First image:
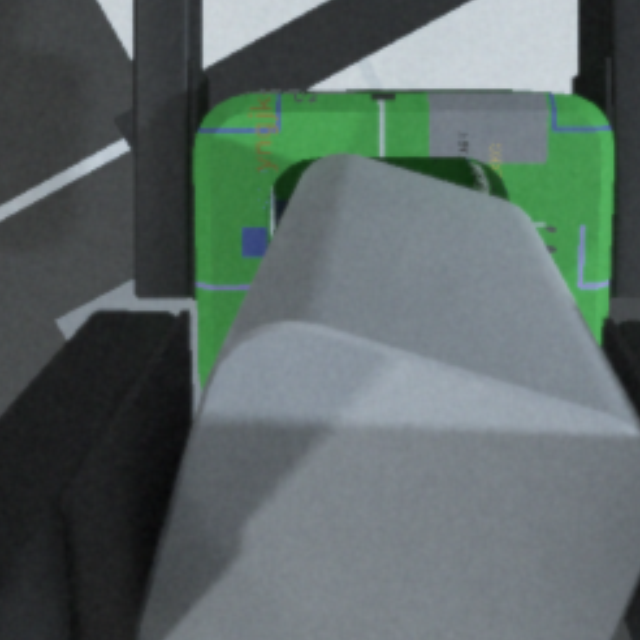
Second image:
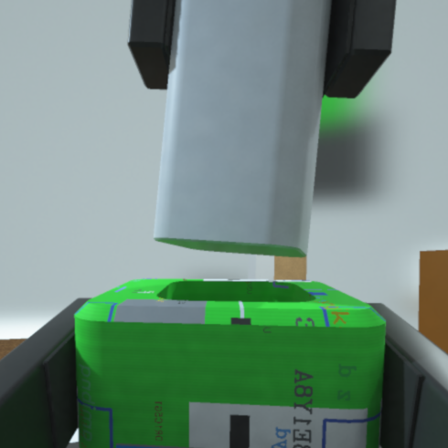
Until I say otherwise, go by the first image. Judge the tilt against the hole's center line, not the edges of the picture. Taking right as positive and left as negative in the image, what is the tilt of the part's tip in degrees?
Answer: 5°
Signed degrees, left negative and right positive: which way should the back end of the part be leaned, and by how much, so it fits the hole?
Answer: +5°
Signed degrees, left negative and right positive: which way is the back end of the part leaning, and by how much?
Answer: -5°
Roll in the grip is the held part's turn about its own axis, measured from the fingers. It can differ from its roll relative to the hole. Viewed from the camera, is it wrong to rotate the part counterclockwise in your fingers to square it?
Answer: No
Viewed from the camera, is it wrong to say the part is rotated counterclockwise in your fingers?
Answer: Yes
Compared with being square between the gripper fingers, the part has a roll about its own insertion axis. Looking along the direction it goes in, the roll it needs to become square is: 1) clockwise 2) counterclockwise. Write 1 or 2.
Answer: 2
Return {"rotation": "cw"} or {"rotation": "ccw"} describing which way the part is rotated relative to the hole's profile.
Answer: {"rotation": "cw"}
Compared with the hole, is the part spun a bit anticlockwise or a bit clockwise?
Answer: clockwise
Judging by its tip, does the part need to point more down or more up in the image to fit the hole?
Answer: down
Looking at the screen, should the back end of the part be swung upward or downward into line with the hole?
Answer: upward
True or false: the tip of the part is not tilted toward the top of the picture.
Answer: False
